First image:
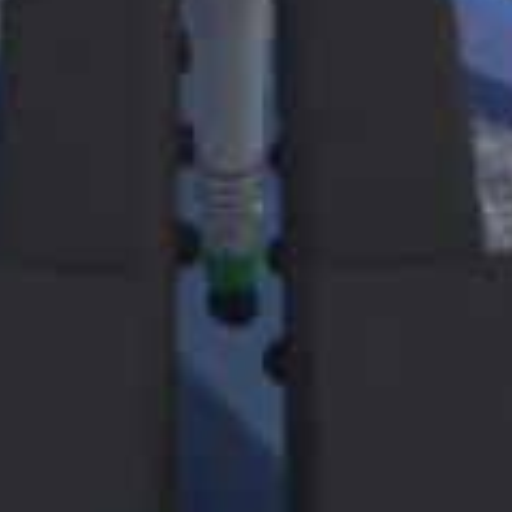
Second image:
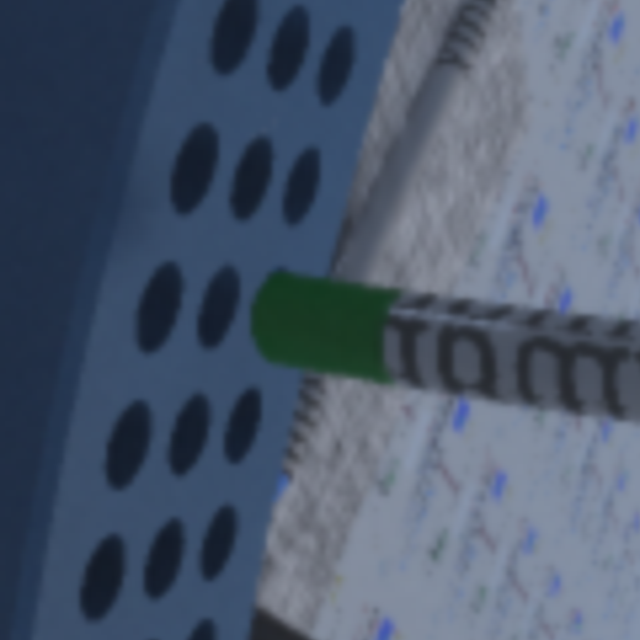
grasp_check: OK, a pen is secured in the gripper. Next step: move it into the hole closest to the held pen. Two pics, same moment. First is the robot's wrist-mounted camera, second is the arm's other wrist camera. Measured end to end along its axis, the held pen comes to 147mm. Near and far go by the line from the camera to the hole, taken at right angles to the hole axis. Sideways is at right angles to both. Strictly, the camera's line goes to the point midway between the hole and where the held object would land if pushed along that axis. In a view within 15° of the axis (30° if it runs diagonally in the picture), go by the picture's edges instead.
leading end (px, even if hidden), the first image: (229, 268)
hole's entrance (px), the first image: (233, 302)
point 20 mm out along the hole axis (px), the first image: (273, 255)
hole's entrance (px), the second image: (159, 308)
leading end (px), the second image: (269, 316)
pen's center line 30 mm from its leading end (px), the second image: (570, 363)
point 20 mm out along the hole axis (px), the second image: (351, 383)
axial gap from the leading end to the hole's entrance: 12 mm
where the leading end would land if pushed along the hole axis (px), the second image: (156, 270)
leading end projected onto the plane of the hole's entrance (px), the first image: (206, 295)

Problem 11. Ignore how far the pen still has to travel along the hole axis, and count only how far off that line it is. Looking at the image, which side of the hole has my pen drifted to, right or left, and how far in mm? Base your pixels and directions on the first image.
Left, 4 mm

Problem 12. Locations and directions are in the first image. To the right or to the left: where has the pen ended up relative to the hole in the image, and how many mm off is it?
To the left, 4 mm

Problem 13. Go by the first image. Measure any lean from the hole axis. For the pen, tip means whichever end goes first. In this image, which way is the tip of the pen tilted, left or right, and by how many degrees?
Right, 16.6 degrees

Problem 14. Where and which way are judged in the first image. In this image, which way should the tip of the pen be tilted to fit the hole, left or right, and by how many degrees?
Left, 16.6 degrees

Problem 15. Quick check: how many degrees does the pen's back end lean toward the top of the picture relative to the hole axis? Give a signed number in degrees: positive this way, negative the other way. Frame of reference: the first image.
0.5

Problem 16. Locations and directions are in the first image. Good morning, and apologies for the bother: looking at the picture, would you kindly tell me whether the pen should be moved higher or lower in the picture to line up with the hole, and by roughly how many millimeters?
Lower, by 1 mm

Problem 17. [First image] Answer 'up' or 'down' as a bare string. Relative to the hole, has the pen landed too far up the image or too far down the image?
up

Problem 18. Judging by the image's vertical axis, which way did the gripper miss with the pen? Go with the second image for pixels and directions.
Up

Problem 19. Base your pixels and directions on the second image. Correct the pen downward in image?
Yes
